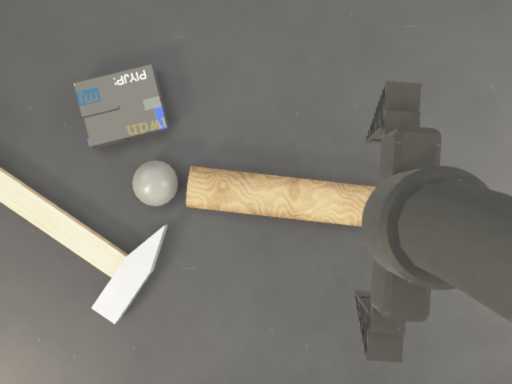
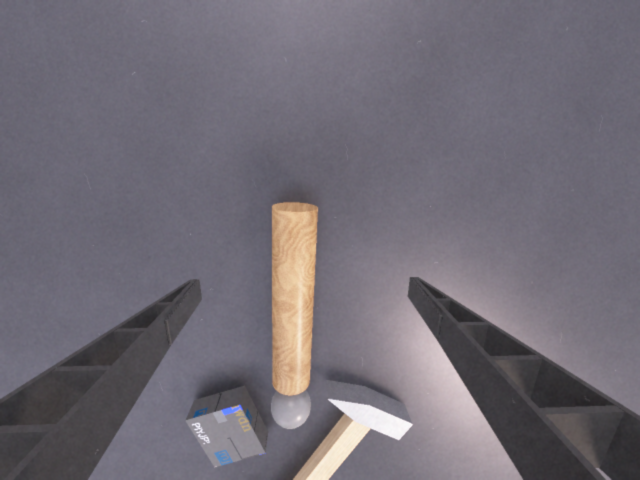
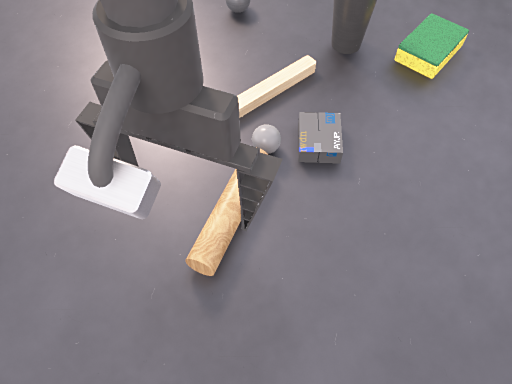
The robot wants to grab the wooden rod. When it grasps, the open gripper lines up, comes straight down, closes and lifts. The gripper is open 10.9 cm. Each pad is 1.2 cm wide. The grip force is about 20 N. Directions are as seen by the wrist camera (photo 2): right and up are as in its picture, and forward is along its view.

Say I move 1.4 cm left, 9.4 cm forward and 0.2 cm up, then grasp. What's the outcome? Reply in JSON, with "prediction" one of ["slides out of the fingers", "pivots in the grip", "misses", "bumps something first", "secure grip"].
{"prediction": "secure grip"}

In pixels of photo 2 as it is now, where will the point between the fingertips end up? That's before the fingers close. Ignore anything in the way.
(294, 267)

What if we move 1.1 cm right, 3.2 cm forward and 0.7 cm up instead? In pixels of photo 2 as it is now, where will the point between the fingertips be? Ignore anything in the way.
(325, 269)

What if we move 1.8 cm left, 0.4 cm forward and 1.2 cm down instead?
(274, 309)

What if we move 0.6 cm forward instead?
(306, 286)

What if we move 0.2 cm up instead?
(306, 284)
